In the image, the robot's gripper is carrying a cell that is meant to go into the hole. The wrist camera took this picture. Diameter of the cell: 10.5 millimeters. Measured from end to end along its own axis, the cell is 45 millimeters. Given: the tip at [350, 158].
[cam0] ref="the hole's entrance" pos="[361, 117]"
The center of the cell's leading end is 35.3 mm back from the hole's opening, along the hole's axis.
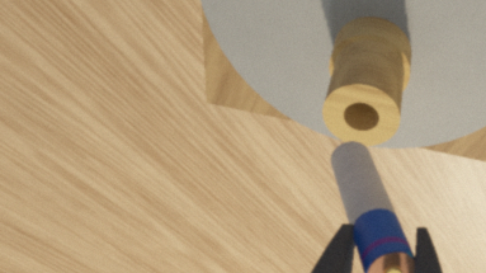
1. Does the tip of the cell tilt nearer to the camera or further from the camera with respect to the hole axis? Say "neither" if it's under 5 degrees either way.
further

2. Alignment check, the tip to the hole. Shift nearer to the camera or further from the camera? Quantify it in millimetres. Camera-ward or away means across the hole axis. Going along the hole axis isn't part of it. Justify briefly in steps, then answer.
Tip at [350, 158], hole at [361, 117]
Gap along the axis ≈ 35.3 mm
Pushed straight in, it lands at [364, 80]
Its miss has a component of 36.4 px nearer to the camera
Scale that way ≈ 2.55 px/mm
Offset = 36.4 / 2.55 = 14.3 mm
Answer: 14.3 mm further
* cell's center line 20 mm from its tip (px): [366, 201]
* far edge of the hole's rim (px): [358, 130]
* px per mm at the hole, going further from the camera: 2.4
